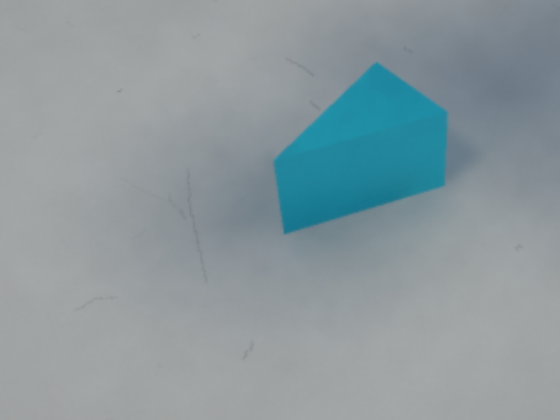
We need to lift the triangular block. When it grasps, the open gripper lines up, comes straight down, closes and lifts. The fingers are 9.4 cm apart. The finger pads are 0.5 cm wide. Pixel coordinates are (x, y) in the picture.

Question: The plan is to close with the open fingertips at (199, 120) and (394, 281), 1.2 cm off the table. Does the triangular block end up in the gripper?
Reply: Yes.
